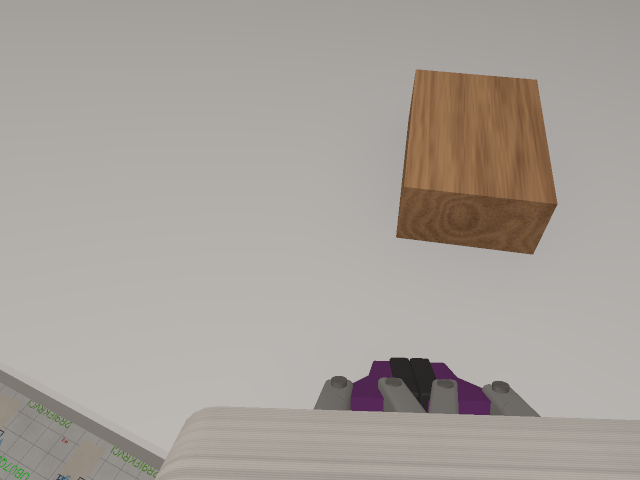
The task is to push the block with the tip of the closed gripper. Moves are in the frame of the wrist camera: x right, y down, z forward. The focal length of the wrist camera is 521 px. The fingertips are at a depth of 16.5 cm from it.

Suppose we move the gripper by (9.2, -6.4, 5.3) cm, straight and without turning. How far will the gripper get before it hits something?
About 7.9 cm

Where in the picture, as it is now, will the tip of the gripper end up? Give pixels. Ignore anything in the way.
(606, 192)
